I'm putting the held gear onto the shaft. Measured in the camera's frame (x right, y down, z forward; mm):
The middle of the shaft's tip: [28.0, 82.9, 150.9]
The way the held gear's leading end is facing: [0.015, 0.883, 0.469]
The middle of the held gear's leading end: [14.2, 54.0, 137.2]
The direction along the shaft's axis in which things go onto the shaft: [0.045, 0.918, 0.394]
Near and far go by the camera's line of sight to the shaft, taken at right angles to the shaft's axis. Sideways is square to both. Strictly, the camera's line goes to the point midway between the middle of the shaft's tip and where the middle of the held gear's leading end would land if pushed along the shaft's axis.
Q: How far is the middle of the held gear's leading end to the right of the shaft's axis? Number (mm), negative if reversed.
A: -12.0
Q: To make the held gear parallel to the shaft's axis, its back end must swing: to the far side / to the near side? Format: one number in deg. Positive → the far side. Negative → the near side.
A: 4
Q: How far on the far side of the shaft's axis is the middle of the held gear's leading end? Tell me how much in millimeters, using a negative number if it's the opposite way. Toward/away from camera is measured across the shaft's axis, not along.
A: -2.9
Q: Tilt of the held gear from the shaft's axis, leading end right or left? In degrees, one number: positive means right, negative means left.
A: -2
